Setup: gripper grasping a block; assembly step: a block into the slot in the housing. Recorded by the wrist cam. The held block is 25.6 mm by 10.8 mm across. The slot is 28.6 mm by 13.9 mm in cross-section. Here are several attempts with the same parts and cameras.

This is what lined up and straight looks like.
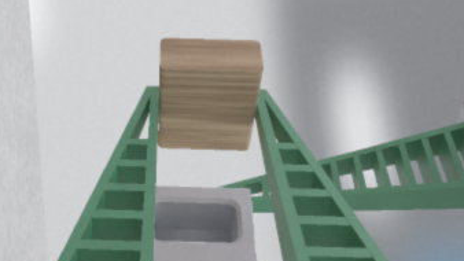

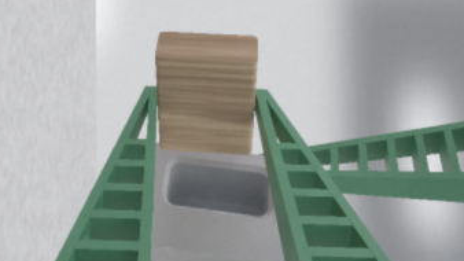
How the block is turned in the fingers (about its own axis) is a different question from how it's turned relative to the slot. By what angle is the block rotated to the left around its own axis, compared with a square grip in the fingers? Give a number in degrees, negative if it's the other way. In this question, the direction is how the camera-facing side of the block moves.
6
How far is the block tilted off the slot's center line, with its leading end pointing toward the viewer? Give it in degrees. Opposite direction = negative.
7
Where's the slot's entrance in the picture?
(218, 185)
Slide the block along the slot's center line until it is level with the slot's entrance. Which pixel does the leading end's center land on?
(204, 162)

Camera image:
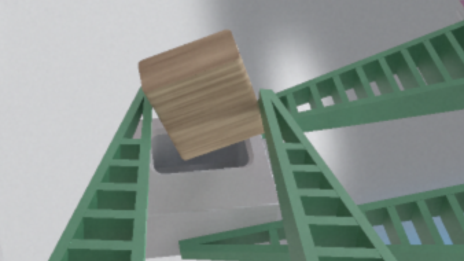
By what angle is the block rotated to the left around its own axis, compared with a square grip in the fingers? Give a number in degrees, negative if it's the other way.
-12
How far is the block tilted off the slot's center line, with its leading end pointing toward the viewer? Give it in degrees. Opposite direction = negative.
-5
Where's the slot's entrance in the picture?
(199, 147)
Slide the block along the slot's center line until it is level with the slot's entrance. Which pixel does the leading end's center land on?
(217, 155)

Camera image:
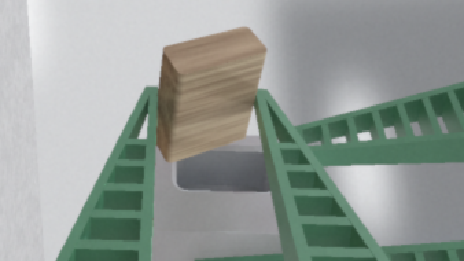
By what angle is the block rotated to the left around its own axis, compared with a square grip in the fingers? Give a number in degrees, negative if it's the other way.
-26
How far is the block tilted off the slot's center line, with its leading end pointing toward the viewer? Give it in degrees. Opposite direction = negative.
4
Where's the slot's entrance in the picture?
(224, 167)
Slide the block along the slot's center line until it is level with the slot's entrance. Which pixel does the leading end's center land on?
(197, 166)

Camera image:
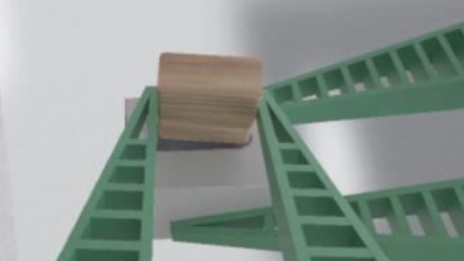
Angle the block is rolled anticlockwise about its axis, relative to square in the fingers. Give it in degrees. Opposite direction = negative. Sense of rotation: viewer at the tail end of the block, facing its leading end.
-3
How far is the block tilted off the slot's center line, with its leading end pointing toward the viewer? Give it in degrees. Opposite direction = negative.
-19
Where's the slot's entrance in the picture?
(196, 127)
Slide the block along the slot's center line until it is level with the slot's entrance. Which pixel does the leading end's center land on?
(203, 127)

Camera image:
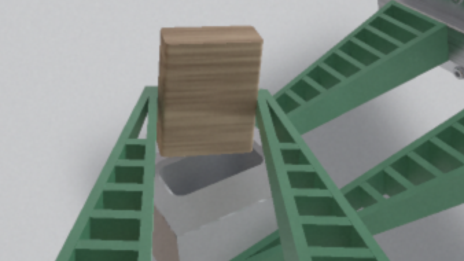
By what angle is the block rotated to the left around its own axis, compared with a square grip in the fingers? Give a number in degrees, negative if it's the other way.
-10
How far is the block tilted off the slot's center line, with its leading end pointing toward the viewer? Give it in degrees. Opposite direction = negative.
4
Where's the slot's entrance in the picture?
(210, 162)
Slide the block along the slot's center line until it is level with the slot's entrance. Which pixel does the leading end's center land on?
(205, 165)

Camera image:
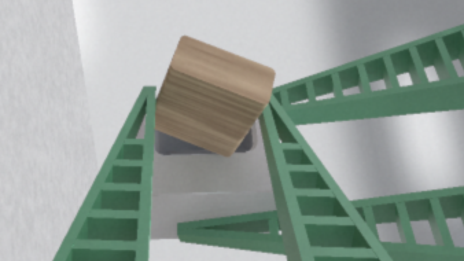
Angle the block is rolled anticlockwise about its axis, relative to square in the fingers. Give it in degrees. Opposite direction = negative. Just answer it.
-16
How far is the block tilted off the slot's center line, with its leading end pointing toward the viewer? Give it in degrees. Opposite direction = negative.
-12
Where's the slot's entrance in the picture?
(202, 131)
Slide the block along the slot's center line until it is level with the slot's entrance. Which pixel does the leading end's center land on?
(194, 136)
